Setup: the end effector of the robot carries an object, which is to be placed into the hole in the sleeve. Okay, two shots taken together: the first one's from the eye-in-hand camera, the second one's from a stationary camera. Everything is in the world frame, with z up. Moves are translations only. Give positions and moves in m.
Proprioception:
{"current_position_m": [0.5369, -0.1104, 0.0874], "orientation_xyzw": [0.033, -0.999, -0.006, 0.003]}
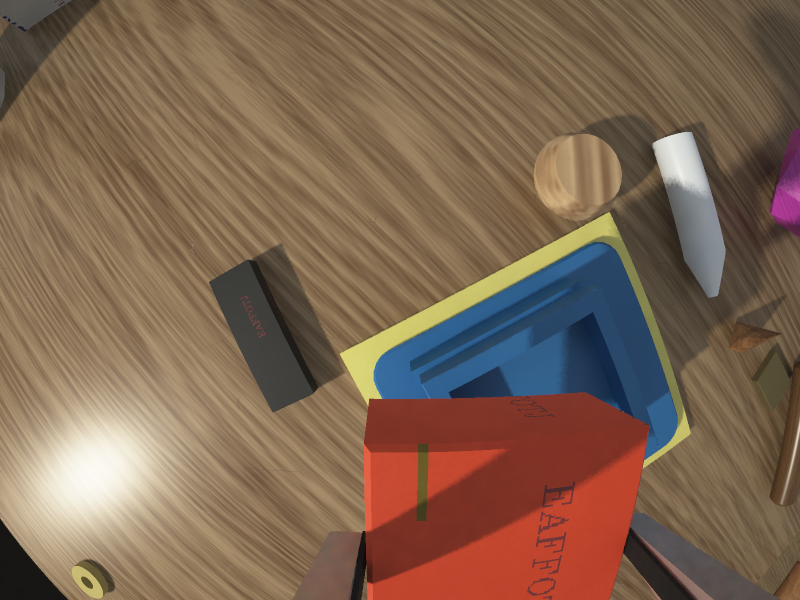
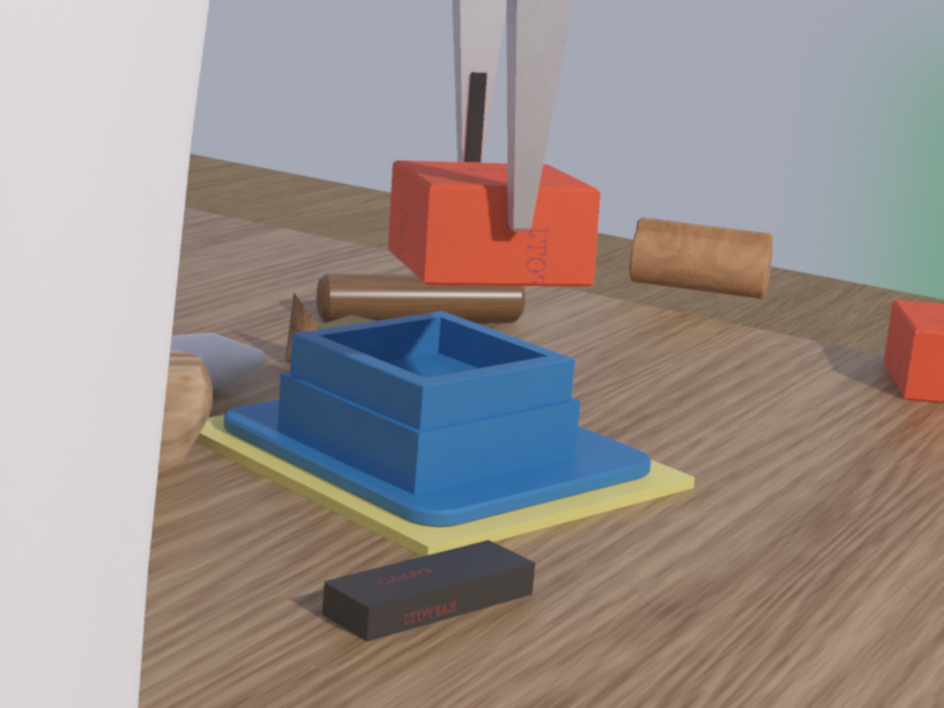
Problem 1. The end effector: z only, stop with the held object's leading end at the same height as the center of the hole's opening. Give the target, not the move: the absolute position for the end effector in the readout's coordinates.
[0.5369, -0.1104, 0.0568]

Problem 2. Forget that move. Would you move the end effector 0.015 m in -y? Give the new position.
[0.5369, -0.1254, 0.0874]
